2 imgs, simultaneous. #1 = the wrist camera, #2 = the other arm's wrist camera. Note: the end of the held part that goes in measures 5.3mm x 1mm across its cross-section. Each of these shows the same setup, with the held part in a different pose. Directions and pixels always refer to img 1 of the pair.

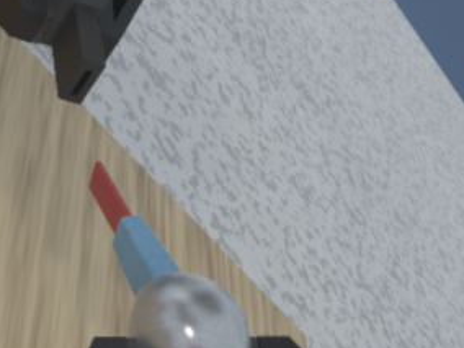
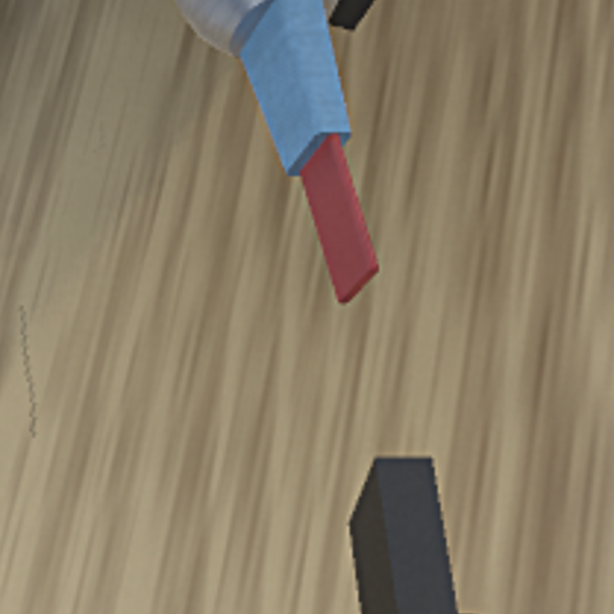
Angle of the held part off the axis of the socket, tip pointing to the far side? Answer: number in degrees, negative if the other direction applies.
3

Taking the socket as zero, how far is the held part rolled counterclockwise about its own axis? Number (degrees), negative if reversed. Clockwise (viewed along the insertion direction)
15

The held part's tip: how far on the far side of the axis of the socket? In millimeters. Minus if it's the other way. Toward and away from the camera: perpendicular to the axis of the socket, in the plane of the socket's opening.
0.0

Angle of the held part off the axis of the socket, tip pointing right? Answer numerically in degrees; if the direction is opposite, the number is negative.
-15
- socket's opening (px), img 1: (81, 82)
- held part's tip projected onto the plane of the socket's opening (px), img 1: (81, 82)

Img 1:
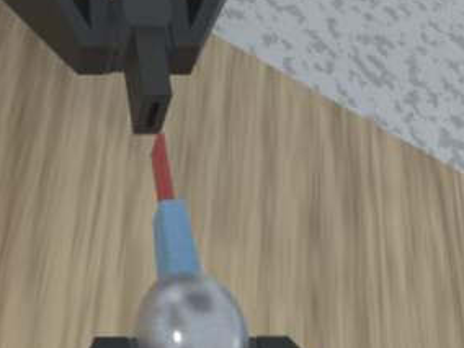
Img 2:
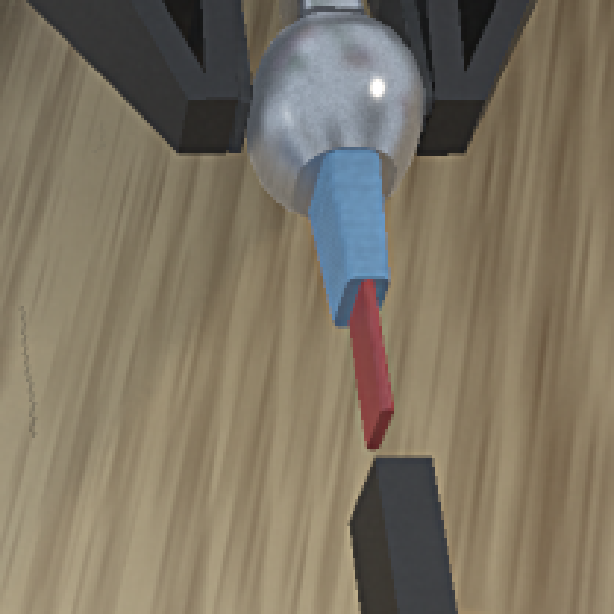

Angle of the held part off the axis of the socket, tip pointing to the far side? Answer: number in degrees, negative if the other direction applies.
0

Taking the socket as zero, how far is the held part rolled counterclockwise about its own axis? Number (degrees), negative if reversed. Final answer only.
0

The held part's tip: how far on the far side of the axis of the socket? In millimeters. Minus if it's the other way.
0.0

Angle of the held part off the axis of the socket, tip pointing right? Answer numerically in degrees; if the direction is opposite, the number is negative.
0

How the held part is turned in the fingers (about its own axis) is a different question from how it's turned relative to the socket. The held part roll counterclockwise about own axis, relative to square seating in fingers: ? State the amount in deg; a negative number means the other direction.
0
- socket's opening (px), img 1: (152, 115)
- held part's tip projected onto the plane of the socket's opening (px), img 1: (152, 115)

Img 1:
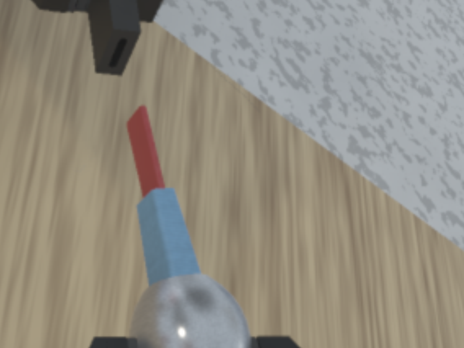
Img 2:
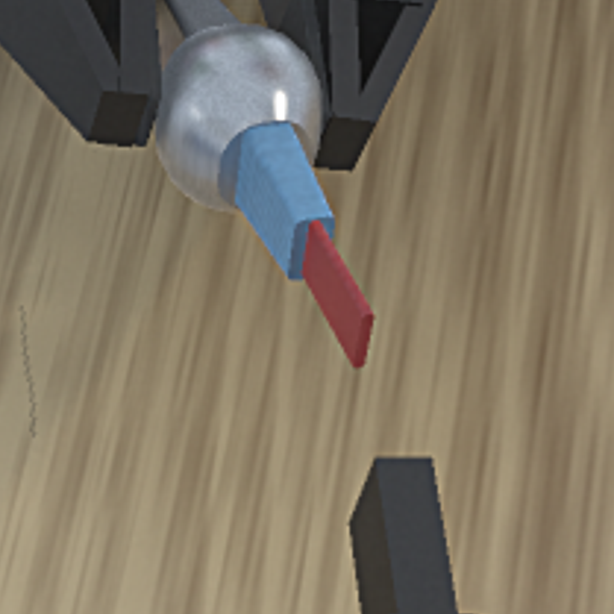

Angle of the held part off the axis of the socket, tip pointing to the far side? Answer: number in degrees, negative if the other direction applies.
-16

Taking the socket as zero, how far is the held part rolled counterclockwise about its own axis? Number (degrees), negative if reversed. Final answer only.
-1

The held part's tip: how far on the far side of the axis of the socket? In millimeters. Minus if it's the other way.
-0.9

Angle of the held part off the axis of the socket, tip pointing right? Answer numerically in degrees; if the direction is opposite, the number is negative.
-4

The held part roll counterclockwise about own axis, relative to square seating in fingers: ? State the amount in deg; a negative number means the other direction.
-10
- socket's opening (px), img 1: (117, 53)
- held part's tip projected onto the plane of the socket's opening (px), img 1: (125, 46)

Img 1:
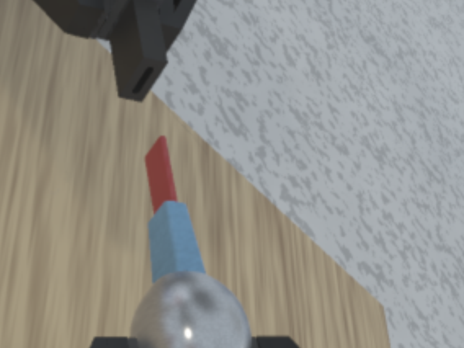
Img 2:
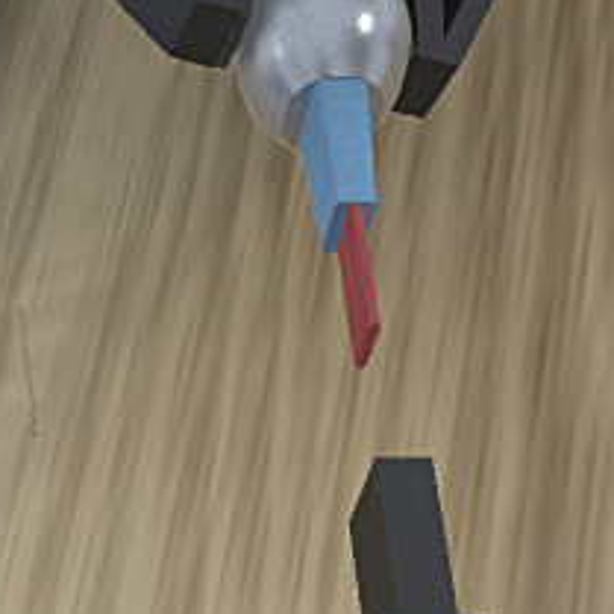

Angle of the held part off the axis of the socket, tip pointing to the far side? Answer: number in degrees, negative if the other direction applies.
0

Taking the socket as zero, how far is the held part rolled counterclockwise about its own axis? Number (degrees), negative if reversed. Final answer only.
0

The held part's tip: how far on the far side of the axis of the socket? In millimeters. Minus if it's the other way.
0.0

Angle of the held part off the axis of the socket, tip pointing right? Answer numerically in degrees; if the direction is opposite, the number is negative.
0
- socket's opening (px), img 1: (142, 80)
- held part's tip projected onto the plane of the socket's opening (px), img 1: (143, 80)
